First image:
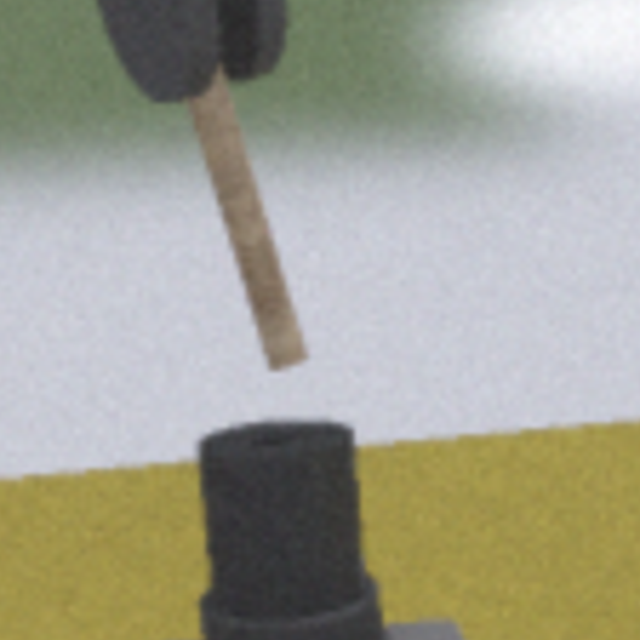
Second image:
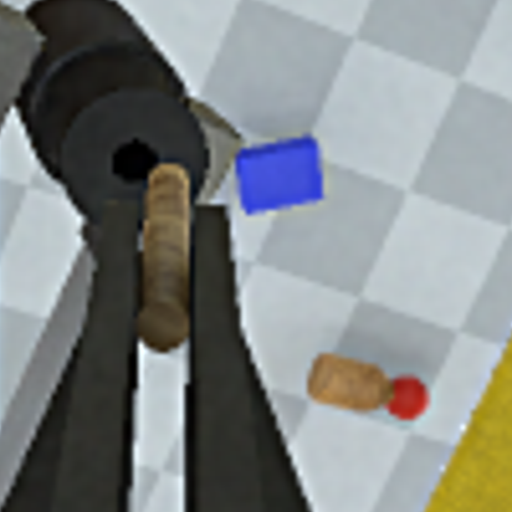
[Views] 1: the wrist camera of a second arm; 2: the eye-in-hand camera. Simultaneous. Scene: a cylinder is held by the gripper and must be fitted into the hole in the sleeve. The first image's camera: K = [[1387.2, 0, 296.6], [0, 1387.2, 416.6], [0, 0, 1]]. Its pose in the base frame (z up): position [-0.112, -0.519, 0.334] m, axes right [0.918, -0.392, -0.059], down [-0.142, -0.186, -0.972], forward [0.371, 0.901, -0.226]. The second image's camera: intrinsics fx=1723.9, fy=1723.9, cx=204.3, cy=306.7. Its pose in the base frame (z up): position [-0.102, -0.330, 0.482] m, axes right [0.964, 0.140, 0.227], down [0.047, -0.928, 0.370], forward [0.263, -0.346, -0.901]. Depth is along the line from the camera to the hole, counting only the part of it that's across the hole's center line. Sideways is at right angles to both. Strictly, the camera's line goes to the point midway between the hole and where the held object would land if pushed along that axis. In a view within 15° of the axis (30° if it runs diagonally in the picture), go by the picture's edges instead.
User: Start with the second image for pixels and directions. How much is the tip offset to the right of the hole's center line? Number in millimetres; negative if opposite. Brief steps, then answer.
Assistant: Tip at (168, 183), hole at (135, 162)
Gap along the axis ≈ 7.9 mm
Pushed straight in, it lands at (155, 163)
Its miss has a component of 17.0 px right
Scale that way ≈ 8.8 px/mm
Offset = 17.0 / 8.8 = 1.9 mm
=> 1.9
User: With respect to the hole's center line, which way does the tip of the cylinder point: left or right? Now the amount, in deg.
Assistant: 8° right
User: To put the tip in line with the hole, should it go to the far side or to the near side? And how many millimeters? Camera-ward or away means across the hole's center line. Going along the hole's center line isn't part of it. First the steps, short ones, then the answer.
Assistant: The second image: tip at (168, 183), hole at (135, 162)
The first image: tip at (289, 363), hole at (275, 438)
Let g be the gap along the axis, d the offset away from the second image's camera, and s the offset to the right in the second image
s ≈ 1.9 mm
In the second image it looks 3.9 mm out along the axis: 0.33 g + 0.94 d - 0.01 s = 3.9
In the first image it looks 7.9 mm out along the axis: 0.97 g - 0.13 d + 0.21 s = 7.9
Solving: g = 7.9 mm, d = 1.4 mm
=> 1.4 mm to the near side
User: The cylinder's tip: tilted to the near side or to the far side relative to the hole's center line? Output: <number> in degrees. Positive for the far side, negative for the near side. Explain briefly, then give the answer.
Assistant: Tip at (168, 183)
30 mm back along its center line: (165, 260)
If it were straight, that would be at (228, 279)
The difference has a component of 46.5 px to the near side
At about 9.81 px/mm, that's 46.5 / 9.81 = 4.7 mm
Its rear end leans asin(4.7 / 30) = 9° that way, so its tip points to the far side
=> 9
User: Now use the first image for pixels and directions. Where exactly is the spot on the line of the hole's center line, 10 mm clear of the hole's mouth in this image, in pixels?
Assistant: (267, 347)
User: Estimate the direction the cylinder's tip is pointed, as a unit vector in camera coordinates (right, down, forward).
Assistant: [0.28, 0.92, 0.26]
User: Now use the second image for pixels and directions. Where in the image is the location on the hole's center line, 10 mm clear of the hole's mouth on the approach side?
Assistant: (150, 189)
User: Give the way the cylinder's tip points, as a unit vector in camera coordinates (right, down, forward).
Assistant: [-0.01, -0.31, 0.95]
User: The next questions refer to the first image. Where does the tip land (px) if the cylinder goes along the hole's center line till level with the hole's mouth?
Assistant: (295, 434)
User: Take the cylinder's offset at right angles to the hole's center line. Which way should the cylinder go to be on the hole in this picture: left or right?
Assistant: left
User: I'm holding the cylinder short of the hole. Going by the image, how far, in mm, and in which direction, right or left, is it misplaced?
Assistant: 2.2 mm, right
